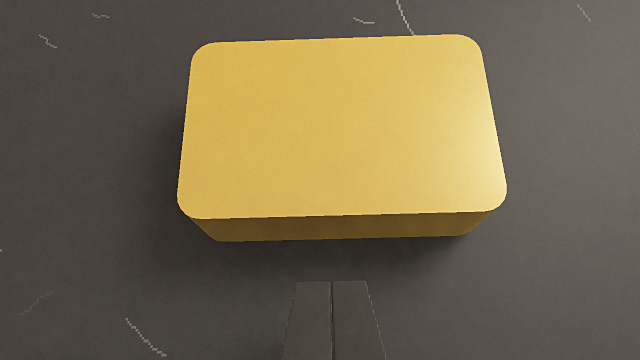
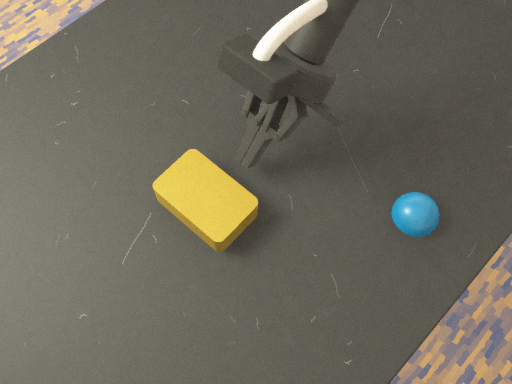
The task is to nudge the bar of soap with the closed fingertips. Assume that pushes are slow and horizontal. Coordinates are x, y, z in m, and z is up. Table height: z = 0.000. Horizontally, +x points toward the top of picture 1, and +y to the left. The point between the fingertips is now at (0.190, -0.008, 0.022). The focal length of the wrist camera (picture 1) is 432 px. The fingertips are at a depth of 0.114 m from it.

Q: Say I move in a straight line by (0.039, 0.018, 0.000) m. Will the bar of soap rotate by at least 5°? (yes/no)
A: yes

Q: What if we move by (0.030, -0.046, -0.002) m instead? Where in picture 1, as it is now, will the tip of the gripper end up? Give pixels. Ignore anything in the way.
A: (488, 202)

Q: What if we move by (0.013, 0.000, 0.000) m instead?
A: (331, 259)
